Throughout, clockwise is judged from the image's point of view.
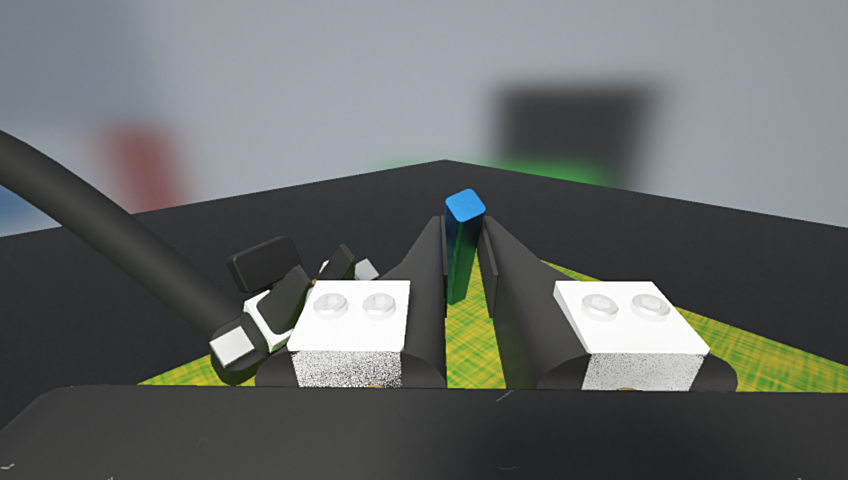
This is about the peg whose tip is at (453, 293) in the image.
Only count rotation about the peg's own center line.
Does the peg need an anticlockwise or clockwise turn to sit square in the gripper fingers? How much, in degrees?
clockwise, 28 deg
